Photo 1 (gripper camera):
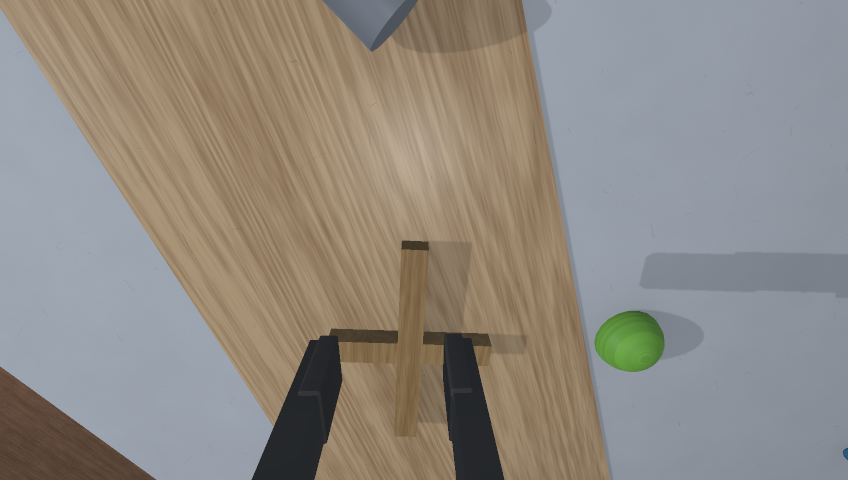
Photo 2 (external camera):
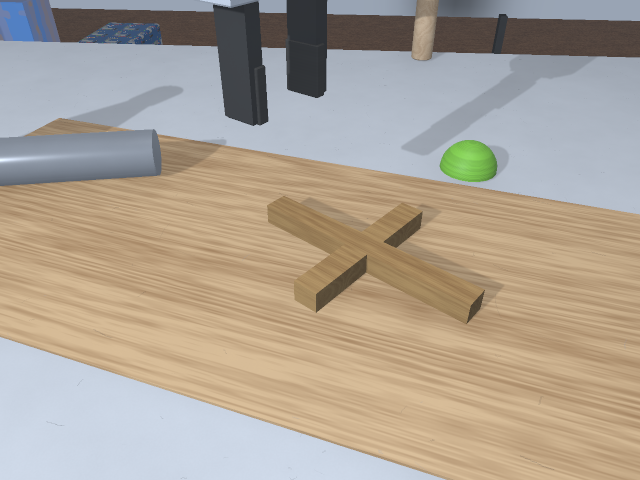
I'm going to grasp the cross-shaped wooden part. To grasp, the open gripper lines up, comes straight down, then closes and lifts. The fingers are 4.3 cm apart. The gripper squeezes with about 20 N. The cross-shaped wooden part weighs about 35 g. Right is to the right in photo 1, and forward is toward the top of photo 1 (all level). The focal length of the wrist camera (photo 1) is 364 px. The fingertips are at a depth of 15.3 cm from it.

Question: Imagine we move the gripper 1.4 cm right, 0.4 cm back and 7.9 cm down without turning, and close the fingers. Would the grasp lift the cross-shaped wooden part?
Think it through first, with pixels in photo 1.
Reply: Open fingertips: (386, 277) and (455, 277)
Their height above the table: 1.1 cm
Way in: clear.
The fingers overlap it by 0.3 cm from their tips.
Width at the pads: 1.8 cm
Once gripped, the pads press on it head-on.
Weight: about 35 g
Center of mass: (409, 347), 5.6 cm horizontally from the middle of where it's gripped
The pads can hold that.
Answer: Yes.

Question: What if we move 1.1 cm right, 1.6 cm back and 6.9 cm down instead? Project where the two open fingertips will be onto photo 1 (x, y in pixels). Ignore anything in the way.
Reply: (381, 304) and (451, 303)

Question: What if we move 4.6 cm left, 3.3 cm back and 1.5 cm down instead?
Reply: (257, 394) and (346, 392)

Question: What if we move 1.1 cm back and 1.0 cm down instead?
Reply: (346, 364) and (441, 362)

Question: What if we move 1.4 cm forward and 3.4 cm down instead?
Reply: (351, 288) and (438, 286)
